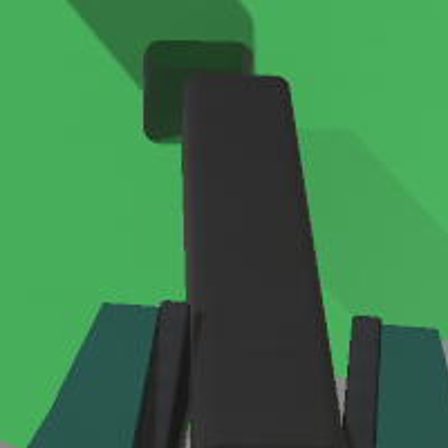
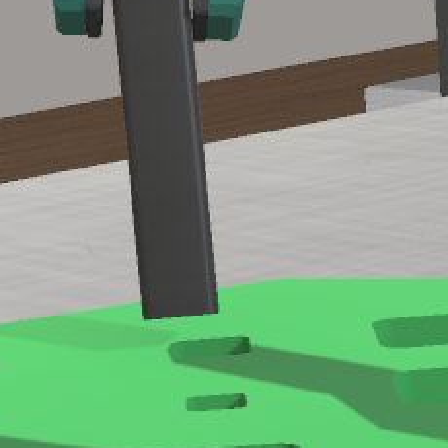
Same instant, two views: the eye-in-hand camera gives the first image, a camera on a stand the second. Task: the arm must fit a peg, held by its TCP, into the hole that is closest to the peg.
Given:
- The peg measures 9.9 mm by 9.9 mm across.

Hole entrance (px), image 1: (198, 93)
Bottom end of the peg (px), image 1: (235, 121)
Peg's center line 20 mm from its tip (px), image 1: (245, 232)
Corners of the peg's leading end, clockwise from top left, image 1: (185, 72), (291, 76), (283, 168), (180, 164)
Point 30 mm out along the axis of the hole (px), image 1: (201, 208)
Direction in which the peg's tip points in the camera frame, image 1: [-0.08, -0.51, 0.86]
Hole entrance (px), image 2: (210, 347)
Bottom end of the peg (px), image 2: (181, 315)
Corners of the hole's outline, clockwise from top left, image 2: (170, 341), (249, 335), (252, 352), (171, 359)
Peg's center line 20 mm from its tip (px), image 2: (166, 164)
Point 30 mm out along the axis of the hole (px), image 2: (193, 122)
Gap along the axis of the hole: 4.3 mm
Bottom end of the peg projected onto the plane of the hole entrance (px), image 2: (184, 347)
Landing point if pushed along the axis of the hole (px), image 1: (233, 106)
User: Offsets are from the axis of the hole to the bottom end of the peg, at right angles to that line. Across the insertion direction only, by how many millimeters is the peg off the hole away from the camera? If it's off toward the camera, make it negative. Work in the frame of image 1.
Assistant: +1.6 mm
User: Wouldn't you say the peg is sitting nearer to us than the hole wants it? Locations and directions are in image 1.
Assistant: No
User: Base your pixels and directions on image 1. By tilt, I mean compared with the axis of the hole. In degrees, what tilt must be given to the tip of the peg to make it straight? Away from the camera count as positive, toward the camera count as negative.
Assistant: +10°
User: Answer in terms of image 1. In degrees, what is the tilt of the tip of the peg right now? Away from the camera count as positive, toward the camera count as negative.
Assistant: -10°
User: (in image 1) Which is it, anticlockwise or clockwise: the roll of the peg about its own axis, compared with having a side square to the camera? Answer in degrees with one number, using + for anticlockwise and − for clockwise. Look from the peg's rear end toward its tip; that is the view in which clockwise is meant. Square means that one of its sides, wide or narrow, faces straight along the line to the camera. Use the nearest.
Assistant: -8
